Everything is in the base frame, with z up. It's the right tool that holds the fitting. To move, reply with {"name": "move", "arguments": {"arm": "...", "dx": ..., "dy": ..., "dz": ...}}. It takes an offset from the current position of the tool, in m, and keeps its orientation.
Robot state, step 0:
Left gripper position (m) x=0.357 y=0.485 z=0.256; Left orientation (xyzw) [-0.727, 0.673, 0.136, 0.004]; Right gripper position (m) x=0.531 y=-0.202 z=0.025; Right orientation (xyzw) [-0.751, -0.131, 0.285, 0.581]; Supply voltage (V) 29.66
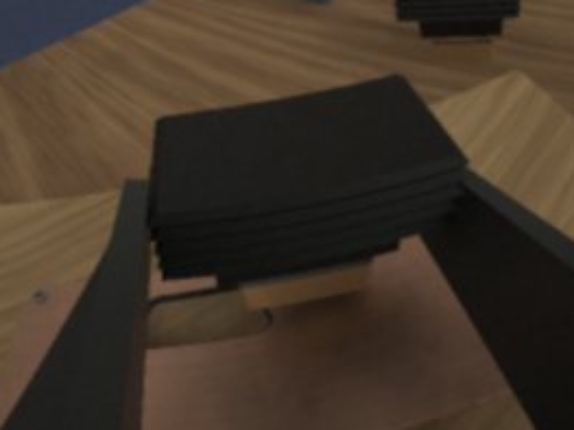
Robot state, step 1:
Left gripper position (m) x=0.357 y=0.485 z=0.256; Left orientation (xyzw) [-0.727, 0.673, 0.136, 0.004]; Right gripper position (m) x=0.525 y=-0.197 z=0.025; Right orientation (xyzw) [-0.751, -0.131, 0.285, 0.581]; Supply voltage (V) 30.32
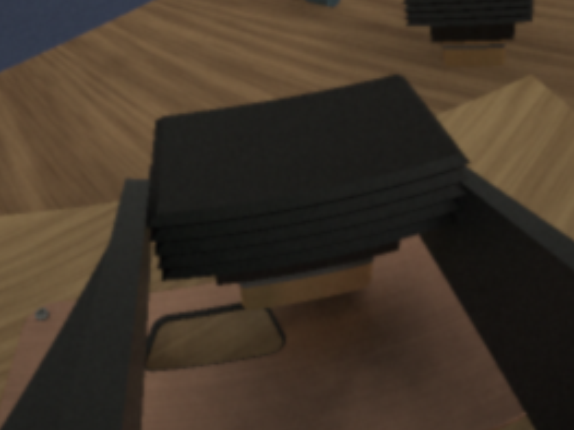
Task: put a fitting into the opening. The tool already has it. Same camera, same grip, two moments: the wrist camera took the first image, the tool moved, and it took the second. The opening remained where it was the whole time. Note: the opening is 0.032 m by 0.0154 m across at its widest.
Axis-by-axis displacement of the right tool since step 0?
x=-0.006 y=0.005 z=0.000
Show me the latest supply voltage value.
30.32 V
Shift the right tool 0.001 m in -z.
{"name": "move", "arguments": {"arm": "right", "dx": 0.000, "dy": 0.000, "dz": -0.001}}
